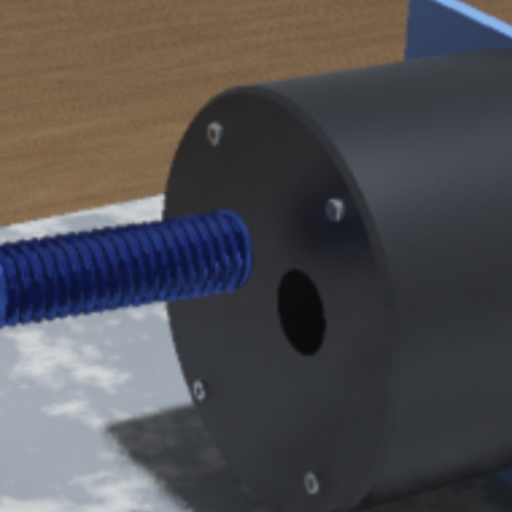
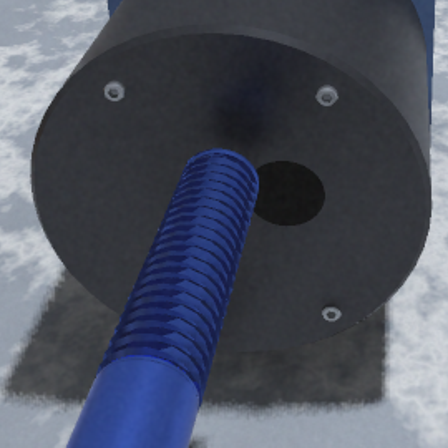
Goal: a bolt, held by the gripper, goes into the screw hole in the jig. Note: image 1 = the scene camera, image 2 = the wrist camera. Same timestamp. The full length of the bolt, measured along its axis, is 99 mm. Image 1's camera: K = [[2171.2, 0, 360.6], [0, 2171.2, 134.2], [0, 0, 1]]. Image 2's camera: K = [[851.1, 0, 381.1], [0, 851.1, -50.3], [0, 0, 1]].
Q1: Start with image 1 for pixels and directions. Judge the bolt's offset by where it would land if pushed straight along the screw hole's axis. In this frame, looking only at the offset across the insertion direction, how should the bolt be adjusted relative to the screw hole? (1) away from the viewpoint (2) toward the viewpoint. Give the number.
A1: 2
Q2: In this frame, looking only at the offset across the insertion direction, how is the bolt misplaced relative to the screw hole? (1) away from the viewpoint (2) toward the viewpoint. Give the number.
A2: 1
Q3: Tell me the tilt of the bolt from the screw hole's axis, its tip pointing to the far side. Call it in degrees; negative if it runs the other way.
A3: 1
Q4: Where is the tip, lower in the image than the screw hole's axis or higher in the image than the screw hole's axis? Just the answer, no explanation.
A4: Higher
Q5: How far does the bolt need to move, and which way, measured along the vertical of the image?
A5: 14.6 mm toward the bottom
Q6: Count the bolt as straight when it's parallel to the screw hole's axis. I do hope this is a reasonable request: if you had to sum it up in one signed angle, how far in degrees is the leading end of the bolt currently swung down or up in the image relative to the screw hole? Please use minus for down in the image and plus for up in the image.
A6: -2°
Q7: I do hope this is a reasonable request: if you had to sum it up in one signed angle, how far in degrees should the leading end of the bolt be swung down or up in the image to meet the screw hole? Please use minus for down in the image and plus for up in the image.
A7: +2°
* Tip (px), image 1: [233, 249]
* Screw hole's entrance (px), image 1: [300, 312]
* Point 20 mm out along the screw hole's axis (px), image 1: [212, 332]
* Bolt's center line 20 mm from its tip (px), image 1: [142, 263]
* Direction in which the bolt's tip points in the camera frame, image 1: [0.82, -0.10, 0.56]
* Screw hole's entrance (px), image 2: [285, 194]
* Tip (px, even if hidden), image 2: [221, 180]
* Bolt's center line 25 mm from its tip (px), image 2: [191, 267]
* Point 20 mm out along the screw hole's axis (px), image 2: [271, 261]
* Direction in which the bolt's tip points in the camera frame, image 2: [0.03, -0.35, 0.94]
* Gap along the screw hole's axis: 9.3 mm
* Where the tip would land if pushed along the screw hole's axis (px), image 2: [230, 152]
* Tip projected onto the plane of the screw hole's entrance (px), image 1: [273, 241]
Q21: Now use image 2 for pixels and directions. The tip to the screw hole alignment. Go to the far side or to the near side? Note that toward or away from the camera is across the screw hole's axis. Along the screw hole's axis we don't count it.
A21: Far side
